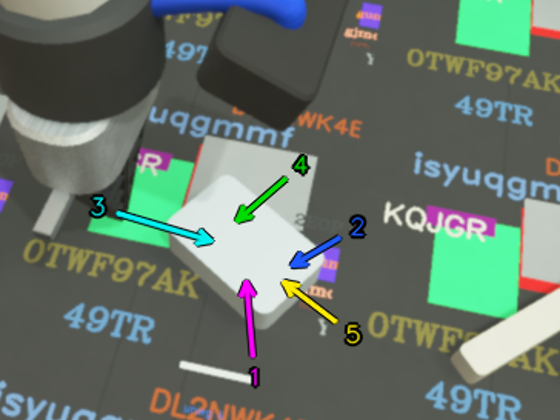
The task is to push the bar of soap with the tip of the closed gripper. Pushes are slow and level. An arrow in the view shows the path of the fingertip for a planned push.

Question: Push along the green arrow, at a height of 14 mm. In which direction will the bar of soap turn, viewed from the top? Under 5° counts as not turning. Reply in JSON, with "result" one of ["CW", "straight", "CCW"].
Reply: {"result": "CCW"}
